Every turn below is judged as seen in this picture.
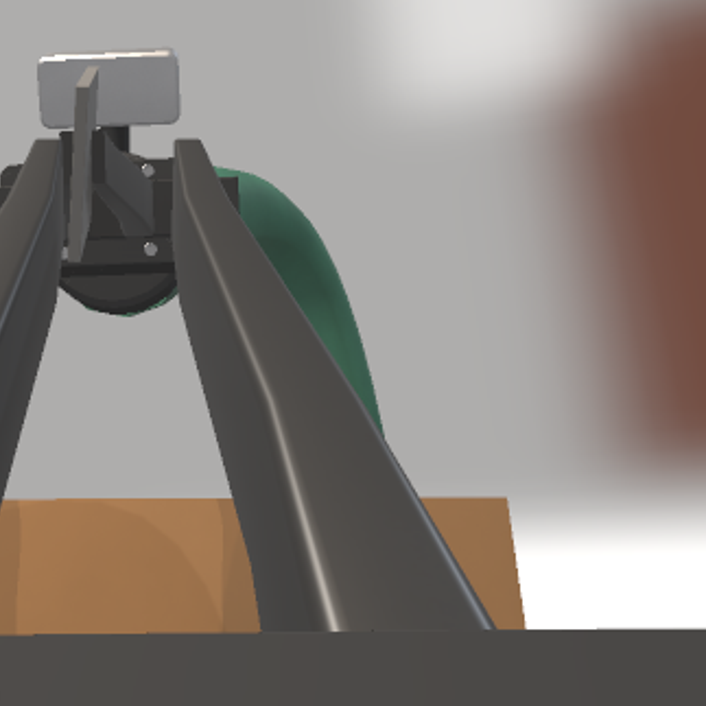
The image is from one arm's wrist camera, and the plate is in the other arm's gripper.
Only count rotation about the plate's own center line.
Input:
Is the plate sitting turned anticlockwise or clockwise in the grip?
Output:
Clockwise
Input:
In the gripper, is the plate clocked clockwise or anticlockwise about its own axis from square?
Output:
Clockwise
